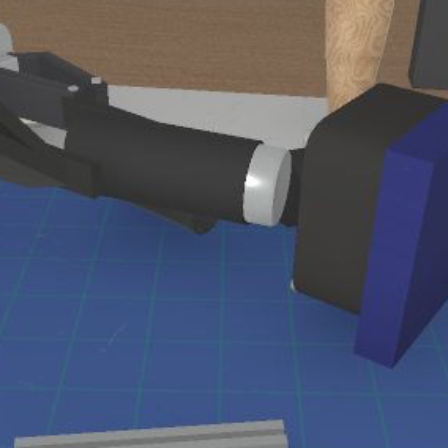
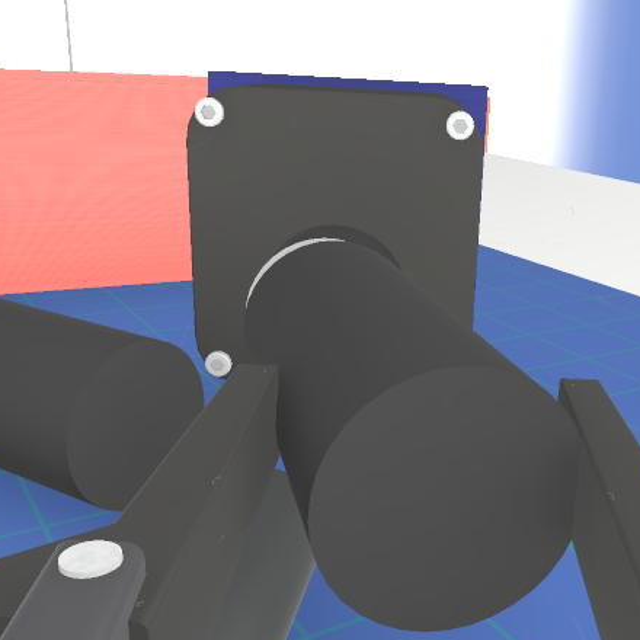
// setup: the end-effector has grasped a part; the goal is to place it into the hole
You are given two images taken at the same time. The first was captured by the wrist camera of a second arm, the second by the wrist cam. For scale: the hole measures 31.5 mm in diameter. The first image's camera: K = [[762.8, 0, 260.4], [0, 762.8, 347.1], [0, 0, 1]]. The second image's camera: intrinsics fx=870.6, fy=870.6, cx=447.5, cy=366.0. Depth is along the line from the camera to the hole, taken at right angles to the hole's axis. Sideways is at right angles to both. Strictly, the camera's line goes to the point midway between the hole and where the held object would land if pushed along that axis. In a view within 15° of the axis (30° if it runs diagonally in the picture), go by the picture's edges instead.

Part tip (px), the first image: (281, 188)
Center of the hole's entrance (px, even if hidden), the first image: (336, 215)
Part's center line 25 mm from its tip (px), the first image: (221, 177)
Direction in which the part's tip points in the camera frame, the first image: [0.96, 0.22, -0.17]
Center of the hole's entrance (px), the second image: (334, 297)
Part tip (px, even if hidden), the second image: (322, 312)
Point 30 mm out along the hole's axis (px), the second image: (318, 337)
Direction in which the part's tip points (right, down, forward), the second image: [-0.31, -0.31, 0.90]
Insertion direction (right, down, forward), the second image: [-0.01, -0.33, 0.94]
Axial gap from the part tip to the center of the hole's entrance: 25 mm
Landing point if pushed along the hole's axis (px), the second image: (335, 282)
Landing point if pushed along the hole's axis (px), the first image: (337, 206)

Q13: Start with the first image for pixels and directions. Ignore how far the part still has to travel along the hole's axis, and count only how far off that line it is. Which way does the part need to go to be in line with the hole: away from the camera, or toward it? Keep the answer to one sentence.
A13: It needs to go away from the camera.

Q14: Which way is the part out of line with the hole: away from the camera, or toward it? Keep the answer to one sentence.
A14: It is out of line toward the camera.

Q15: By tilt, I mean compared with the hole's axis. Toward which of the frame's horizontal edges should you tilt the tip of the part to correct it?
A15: Toward the bottom edge

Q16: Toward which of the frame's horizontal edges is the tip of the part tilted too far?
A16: Toward the top edge

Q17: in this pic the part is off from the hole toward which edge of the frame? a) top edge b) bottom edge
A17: a

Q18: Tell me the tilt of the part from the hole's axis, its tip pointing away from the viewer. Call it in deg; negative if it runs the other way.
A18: 15.2
